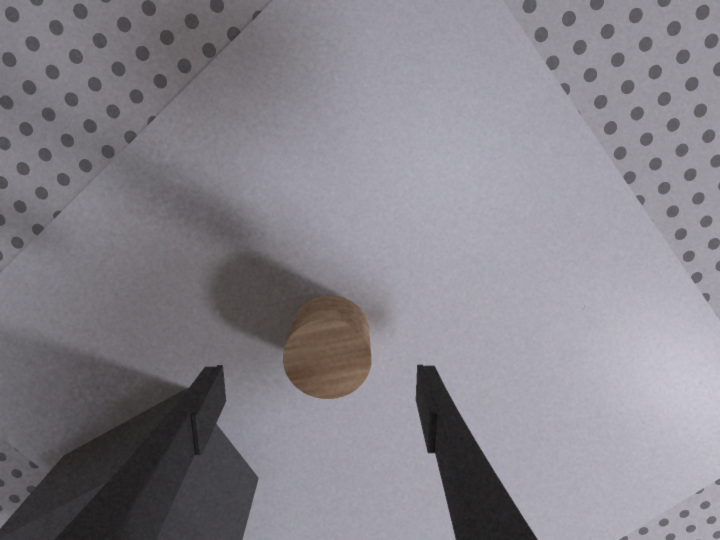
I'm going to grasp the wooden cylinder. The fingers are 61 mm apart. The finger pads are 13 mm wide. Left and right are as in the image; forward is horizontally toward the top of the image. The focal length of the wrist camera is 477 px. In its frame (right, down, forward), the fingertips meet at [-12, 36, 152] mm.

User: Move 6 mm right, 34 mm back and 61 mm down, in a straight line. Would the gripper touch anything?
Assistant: Yes.

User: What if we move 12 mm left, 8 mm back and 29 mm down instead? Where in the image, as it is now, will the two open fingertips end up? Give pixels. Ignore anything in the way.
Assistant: [214, 362] and [373, 361]

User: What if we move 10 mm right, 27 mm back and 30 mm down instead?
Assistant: [276, 405] and [430, 404]

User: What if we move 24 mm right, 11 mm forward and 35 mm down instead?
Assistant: [308, 308] and [467, 308]
